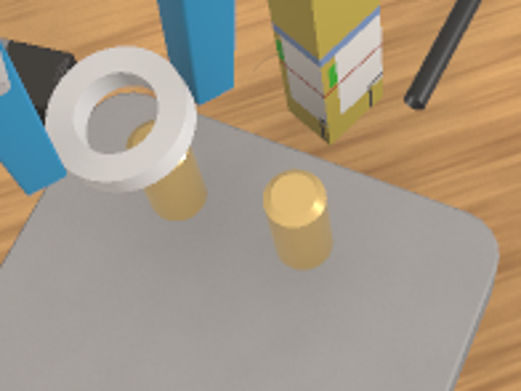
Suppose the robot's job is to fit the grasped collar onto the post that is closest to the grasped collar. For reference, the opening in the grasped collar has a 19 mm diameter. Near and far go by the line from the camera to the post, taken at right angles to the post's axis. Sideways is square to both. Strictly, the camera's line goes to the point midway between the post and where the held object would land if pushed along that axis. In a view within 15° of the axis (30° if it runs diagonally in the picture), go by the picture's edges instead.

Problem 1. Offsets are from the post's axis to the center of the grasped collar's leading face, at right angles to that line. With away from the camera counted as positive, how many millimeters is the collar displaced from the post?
4.5 mm
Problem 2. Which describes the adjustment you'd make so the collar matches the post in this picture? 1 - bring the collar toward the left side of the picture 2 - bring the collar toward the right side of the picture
2
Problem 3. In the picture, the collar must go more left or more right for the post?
More right
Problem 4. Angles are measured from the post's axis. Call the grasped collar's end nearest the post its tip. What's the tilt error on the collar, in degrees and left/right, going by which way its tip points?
10° right
